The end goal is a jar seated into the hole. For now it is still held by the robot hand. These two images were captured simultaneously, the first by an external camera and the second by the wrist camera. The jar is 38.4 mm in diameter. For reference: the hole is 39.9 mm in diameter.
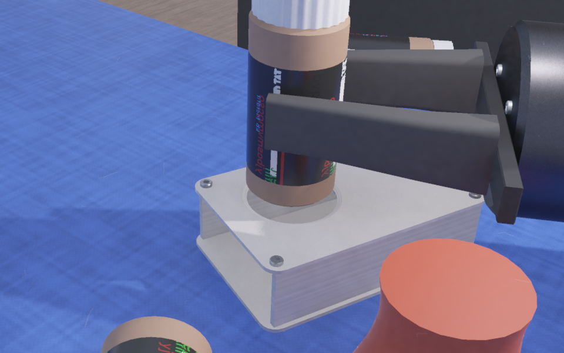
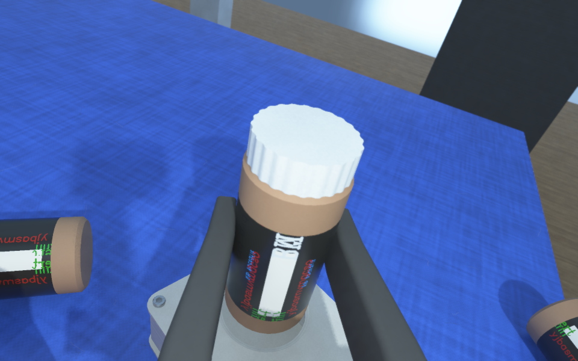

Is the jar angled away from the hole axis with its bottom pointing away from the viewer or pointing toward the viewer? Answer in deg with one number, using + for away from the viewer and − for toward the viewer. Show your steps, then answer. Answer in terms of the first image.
Bottom at (290,184)
50 mm back along its center line: (296,79)
If it were straight, that would be at (295,78)
The difference has a component of 0.9 px toward the viewer
At about 1.04 px/mm, that's 0.9 / 1.04 = 0.9 mm
Its tail end leans asin(0.9 / 50) = 1° that way, so its bottom points away from the viewer
Answer: 1
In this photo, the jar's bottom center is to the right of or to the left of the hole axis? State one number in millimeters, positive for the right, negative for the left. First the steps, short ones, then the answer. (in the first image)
Bottom at (290,184), hole at (292,195)
Gap along the axis ≈ 5.9 mm
Pushed straight in, it lands at (289,195)
Its miss has a component of 2.7 px to the left
Scale that way ≈ 2.28 px/mm
Offset = 2.7 / 2.28 = 1.2 mm
Answer: -1.2
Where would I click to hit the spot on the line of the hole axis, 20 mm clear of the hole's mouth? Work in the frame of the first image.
(294,156)
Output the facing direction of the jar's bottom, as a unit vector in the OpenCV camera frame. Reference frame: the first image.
[-0.04, 0.84, 0.54]
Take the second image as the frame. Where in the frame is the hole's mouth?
(264,306)
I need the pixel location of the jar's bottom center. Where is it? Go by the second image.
(266,296)
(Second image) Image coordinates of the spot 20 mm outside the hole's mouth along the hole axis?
(271,280)
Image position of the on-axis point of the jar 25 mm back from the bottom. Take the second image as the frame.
(275,262)
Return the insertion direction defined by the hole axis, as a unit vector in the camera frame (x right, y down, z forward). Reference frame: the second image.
[-0.20, 0.78, 0.60]
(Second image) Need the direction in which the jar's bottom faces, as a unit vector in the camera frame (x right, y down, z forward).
[-0.18, 0.77, 0.61]
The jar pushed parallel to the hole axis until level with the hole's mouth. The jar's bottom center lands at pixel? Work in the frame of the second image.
(264,304)
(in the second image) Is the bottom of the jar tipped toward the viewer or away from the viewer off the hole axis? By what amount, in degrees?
1° away
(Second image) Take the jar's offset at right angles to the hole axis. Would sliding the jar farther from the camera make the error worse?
Yes
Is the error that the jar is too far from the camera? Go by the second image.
Yes
